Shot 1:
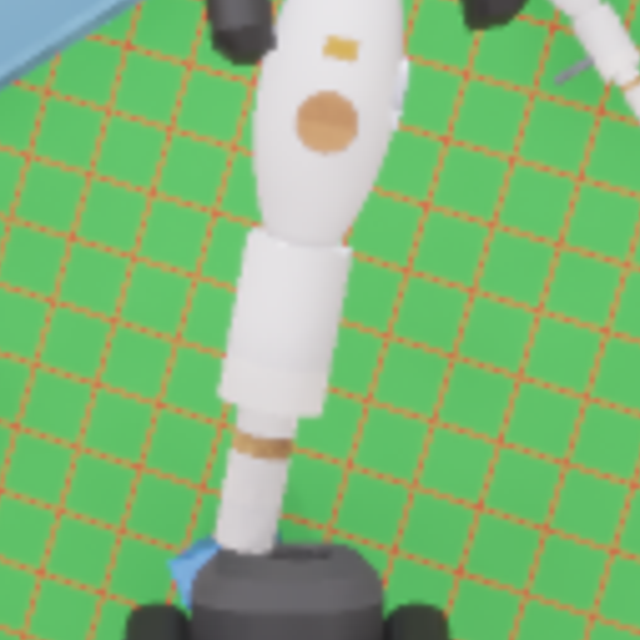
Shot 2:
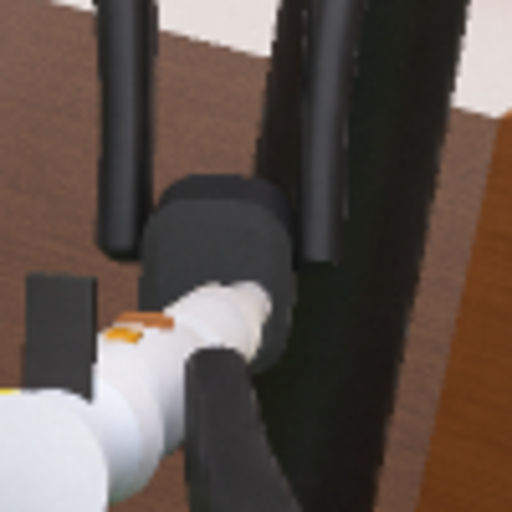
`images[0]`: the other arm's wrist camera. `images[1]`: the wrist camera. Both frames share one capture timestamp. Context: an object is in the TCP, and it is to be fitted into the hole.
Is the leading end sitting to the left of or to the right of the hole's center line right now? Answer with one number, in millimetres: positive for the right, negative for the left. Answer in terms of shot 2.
4.7

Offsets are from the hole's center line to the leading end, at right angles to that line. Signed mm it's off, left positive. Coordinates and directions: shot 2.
-4.7 mm
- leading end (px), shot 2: (247, 305)
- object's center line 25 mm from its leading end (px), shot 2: (188, 351)
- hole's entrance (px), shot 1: (299, 553)

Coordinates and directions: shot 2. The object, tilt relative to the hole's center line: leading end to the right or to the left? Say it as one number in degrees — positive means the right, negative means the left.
11

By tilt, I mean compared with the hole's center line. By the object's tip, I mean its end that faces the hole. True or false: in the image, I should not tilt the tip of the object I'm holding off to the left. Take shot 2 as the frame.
False
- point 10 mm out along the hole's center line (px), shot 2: (194, 344)

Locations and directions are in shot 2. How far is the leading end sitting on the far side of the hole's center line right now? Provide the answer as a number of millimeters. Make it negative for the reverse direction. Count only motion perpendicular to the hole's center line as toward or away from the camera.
-3.3

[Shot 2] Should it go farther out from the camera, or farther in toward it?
Farther out from the camera, 3.3 mm.

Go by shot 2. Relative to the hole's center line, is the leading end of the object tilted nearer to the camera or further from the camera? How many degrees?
2° further

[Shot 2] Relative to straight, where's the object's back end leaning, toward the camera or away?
It's leaning toward the camera.
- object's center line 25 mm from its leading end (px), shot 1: (292, 284)
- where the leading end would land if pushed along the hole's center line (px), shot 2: (248, 301)
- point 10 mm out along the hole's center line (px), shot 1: (299, 449)
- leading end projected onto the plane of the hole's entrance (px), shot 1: (243, 558)
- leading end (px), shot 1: (243, 543)
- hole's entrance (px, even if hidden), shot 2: (202, 318)
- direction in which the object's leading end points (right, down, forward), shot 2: [0.33, -0.01, 0.94]

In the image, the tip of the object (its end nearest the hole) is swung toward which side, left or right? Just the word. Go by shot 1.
left

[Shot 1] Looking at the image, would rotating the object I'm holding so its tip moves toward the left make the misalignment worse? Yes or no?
Yes

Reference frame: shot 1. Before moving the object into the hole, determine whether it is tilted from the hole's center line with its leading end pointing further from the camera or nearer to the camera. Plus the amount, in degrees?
5° further

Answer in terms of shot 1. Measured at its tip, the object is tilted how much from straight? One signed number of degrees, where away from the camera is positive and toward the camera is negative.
+5°
